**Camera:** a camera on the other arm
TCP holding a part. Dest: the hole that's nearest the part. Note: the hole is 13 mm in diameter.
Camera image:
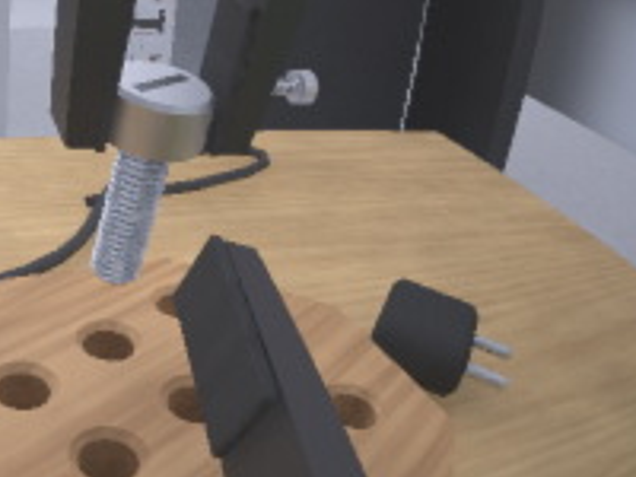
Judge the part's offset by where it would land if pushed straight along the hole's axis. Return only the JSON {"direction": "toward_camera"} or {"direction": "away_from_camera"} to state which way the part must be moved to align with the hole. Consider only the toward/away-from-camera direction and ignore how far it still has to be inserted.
{"direction": "toward_camera"}
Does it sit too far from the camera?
Yes.
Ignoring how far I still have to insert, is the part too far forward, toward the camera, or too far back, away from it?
It's too far back.
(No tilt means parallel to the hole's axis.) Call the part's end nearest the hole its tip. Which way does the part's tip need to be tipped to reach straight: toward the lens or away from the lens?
Toward the lens, by 7°.
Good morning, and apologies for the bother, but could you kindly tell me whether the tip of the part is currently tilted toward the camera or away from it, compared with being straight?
Away
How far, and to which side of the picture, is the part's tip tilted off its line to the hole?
6° to the left
